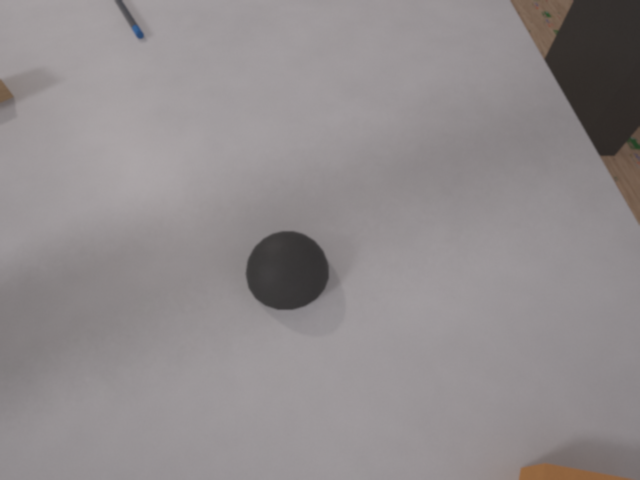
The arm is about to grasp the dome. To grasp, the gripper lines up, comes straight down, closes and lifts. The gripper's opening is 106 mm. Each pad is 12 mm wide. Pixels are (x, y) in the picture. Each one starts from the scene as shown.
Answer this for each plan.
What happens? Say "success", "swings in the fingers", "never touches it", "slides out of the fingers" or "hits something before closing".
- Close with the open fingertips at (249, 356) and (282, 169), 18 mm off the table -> slides out of the fingers
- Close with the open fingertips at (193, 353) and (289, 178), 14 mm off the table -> slides out of the fingers
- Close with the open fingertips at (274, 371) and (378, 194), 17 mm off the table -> never touches it
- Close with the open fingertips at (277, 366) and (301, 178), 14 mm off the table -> slides out of the fingers
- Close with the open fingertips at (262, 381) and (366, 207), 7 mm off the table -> slides out of the fingers
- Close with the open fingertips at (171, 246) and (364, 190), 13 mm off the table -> never touches it
